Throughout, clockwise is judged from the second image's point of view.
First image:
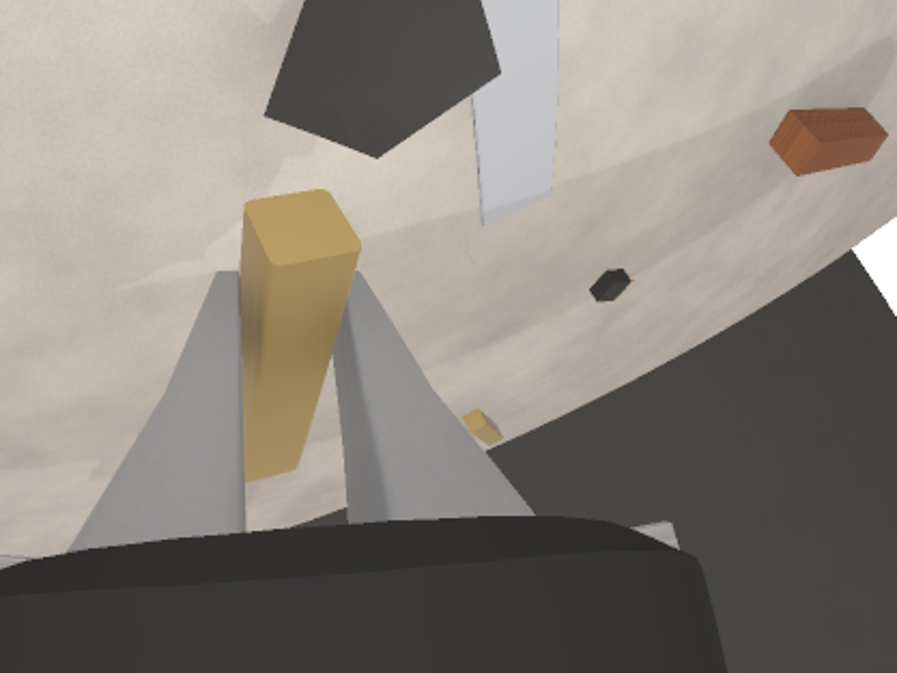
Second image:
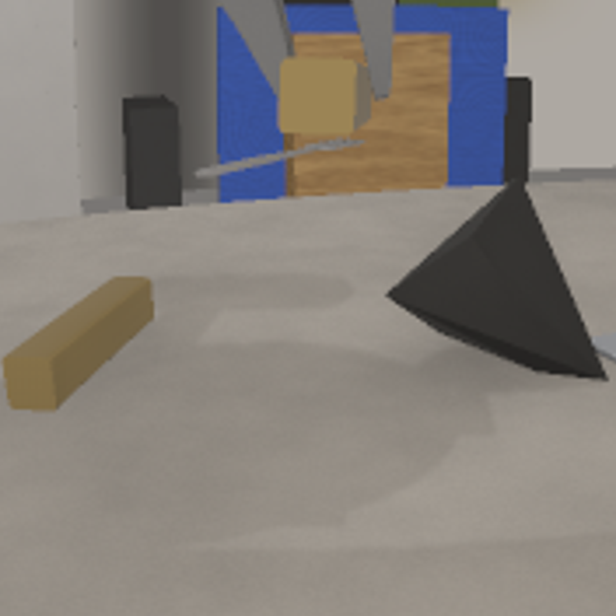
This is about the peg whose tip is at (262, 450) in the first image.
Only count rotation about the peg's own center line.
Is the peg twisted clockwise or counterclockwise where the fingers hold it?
Clockwise
